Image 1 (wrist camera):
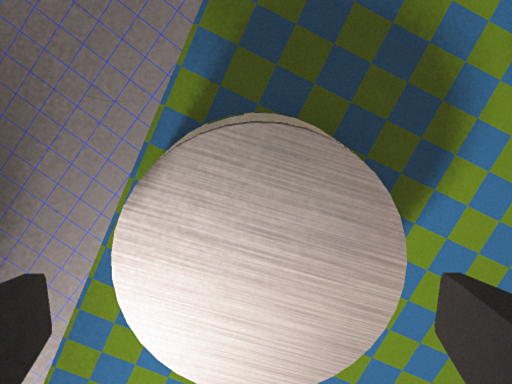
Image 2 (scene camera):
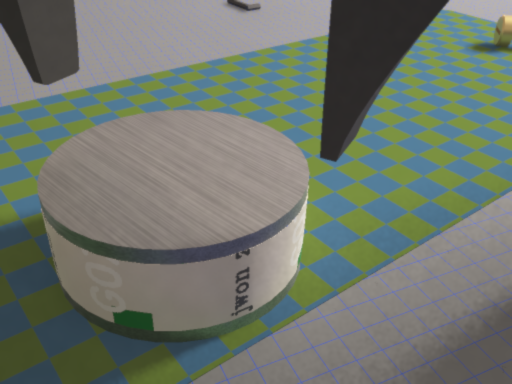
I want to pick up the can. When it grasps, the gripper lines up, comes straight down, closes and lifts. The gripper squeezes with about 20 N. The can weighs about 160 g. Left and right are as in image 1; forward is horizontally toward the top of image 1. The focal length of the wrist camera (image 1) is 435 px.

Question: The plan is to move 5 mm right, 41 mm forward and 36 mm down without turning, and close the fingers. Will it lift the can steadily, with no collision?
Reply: No.

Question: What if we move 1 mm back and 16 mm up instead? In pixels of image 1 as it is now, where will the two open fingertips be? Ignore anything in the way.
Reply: [16, 347] and [468, 344]

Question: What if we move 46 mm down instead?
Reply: [108, 233] and [380, 233]
